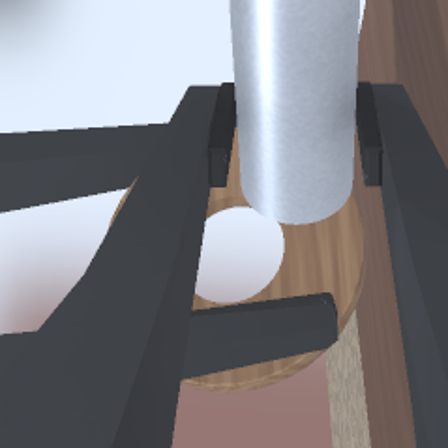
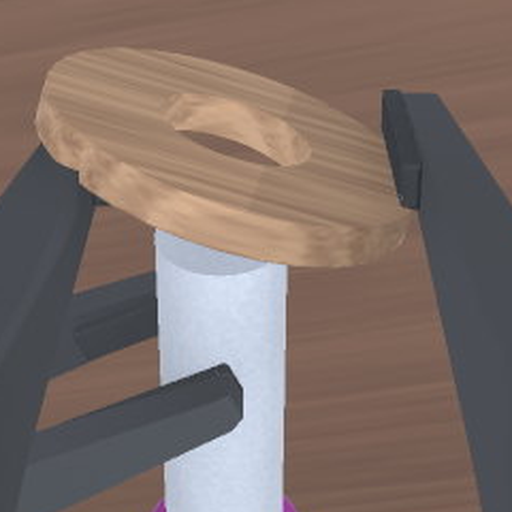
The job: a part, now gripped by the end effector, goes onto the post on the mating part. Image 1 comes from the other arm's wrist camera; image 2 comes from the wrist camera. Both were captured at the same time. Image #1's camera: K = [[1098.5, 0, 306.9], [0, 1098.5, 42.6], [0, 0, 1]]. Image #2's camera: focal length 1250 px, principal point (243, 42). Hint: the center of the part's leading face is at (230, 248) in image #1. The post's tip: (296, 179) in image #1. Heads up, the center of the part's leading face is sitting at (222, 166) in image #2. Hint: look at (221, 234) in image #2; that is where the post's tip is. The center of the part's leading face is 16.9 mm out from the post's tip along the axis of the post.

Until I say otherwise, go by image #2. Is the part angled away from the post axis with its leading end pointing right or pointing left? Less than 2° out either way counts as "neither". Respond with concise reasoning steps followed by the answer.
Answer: Leading end at (222, 166)
10 mm back along its center line: (250, 83)
If it were straight, that would be at (222, 86)
The difference has a component of 29.0 px right
At about 9.41 px/mm, that's 29.0 / 9.41 = 3.1 mm
Its back end leans asin(3.1 / 10) = 18° that way, so its leading end points left
Answer: Left
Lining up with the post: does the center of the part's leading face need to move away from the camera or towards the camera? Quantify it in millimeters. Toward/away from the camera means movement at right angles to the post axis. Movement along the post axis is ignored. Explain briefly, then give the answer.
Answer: Image #2: leading end at (222, 166), post at (221, 234)
Image #1: leading end at (230, 248), post at (296, 179)
Let g be the gap along the axis, d the offset away from image #2's camera, and s the offset to the right in image #2
s ≈ 0.3 mm
In image #2 it looks 7.4 mm out along the axis: 0.81 g + 0.59 d = 7.4
In image #1 it looks -10.6 mm across the axis (right is positive): 1.0 d + 0.02 s = -10.6
Solving: g = 16.9 mm, d = -10.6 mm
Answer: Away, 10.6 mm
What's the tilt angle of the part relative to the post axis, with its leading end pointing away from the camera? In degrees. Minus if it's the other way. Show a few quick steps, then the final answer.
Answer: If it were straight, the part would be seen about 57° from end-on
It's seen about 68° from end-on
Its back end leans 68 - 57 = 11° away from the camera, so its leading end points towards the camera
Answer: -11
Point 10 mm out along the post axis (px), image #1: (297, 222)
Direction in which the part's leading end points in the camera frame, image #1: [-0.17, -0.48, -0.86]
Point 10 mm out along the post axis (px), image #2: (220, 165)
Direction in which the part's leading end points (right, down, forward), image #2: [-0.30, 0.91, 0.28]
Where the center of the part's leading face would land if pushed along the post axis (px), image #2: (224, 289)
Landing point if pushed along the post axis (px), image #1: (224, 178)
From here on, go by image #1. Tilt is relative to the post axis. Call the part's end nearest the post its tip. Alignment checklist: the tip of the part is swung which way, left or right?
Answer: left
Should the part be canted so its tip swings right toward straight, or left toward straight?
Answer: Right
